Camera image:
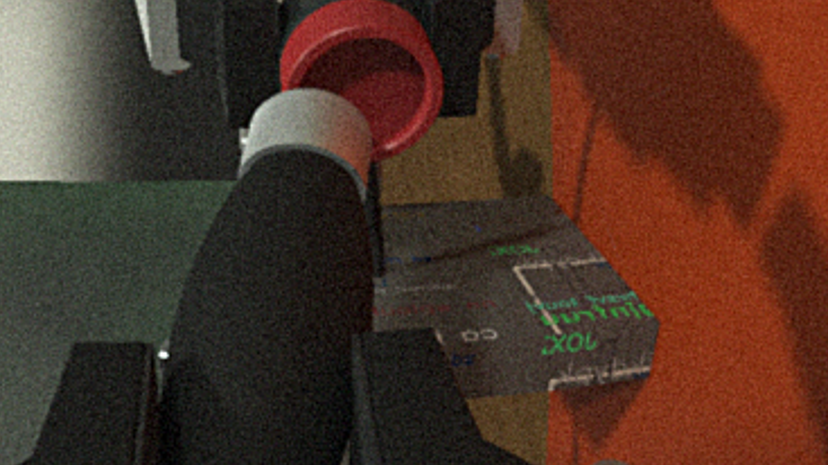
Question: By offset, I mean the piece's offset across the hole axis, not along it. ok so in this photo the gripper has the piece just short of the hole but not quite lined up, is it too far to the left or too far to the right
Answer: too far to the left
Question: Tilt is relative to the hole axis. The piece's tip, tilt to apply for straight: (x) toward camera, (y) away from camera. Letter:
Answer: y
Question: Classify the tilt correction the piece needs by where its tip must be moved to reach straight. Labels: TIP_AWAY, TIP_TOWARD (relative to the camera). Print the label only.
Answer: TIP_AWAY
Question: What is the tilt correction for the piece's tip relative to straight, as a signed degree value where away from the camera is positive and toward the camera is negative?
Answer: +9°
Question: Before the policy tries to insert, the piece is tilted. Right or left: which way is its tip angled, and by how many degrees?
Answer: Right, 13 degrees
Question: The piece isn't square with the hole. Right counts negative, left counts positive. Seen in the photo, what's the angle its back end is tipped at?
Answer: 13°
